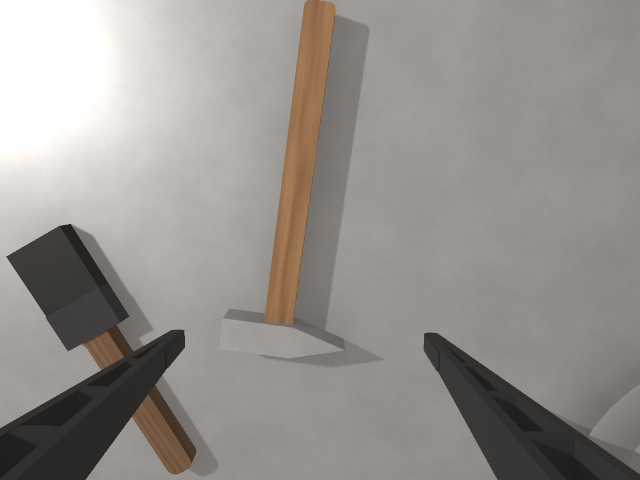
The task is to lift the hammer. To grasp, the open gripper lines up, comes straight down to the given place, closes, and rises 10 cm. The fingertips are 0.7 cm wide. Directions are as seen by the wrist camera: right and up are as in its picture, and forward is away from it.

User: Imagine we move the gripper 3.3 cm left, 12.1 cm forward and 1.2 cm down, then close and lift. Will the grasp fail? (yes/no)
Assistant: no

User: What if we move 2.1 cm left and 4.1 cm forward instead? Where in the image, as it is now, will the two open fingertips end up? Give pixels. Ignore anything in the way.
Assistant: (166, 317) and (354, 319)

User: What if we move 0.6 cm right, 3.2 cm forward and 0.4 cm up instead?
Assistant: (222, 312) and (419, 314)

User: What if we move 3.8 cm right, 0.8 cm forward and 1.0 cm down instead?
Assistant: (292, 359) and (518, 362)

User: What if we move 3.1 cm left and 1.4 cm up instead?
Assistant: (97, 300) and (336, 302)

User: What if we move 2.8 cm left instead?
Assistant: (106, 338) and (345, 341)

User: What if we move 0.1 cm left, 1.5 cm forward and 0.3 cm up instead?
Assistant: (194, 321) and (410, 324)

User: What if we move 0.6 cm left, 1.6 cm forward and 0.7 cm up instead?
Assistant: (183, 311) and (399, 314)

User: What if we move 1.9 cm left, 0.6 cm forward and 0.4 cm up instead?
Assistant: (140, 324) and (369, 327)
